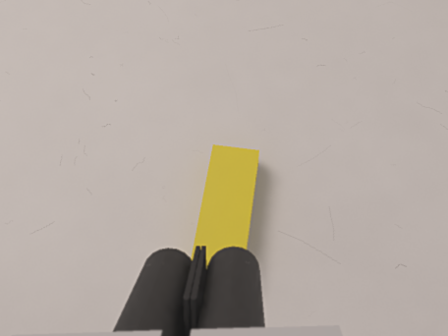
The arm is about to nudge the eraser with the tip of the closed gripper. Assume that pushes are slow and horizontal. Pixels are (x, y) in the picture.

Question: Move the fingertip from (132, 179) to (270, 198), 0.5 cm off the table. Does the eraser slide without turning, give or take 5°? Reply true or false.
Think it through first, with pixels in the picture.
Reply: In the picture, it goes mostly right.
The center of mass is at (227, 207).
The push's line passes above the center of mass.
Pushing right, above the center of mass, turns it clockwise.
Answer: false
